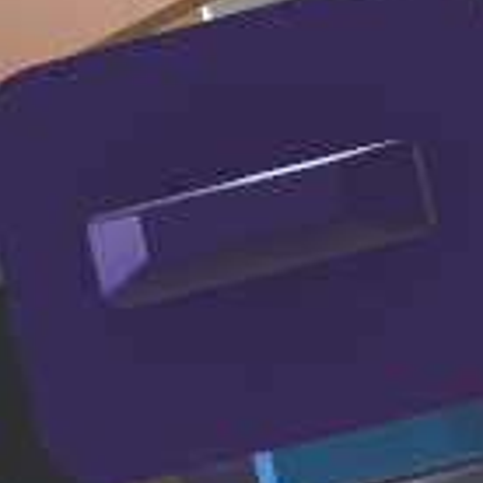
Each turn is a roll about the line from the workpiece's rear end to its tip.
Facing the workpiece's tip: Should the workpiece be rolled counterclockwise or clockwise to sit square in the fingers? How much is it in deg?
11° counterclockwise
